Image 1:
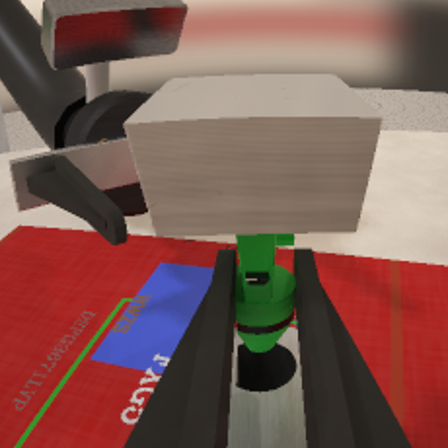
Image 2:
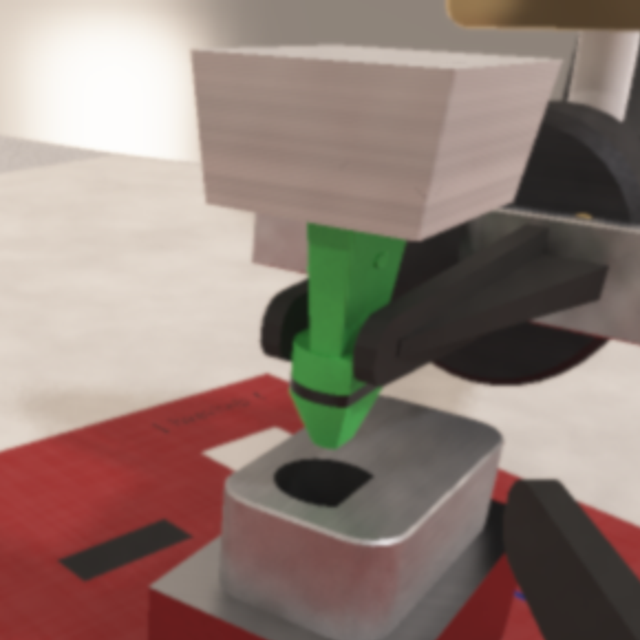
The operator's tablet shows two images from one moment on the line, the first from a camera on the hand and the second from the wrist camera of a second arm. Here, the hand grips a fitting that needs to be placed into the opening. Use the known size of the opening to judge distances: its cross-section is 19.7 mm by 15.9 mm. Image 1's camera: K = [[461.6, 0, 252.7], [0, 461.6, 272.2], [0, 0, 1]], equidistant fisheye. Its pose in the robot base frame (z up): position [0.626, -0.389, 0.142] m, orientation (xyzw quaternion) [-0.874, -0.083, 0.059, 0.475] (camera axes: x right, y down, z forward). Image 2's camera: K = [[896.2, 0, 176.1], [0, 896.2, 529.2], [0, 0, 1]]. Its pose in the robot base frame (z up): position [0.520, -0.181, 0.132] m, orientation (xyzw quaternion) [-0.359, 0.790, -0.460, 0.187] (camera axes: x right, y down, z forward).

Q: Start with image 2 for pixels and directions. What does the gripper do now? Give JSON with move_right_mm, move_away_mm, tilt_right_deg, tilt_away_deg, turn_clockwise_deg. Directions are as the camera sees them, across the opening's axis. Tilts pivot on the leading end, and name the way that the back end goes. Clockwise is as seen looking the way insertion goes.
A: {"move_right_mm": -0.1, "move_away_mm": -0.2, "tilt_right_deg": 0, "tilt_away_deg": 0, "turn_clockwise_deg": 0}
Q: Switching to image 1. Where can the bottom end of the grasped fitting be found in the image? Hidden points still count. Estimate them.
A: (259, 341)
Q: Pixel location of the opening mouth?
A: (259, 364)
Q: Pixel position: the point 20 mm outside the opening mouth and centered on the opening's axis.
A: (258, 304)
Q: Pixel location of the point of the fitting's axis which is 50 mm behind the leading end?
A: (254, 148)
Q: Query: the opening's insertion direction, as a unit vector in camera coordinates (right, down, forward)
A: [0.03, 0.84, 0.54]
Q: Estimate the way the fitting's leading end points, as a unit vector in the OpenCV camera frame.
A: [0.03, 0.84, 0.54]
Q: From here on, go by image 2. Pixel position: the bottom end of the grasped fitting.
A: (332, 440)
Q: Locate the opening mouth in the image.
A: (326, 481)
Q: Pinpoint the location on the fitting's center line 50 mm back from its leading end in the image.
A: (373, 141)
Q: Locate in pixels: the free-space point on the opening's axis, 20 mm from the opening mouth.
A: (340, 379)
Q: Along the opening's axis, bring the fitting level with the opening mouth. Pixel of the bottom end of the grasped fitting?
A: (327, 481)
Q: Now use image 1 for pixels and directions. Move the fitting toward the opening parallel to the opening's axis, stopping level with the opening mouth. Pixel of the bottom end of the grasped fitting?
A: (259, 365)
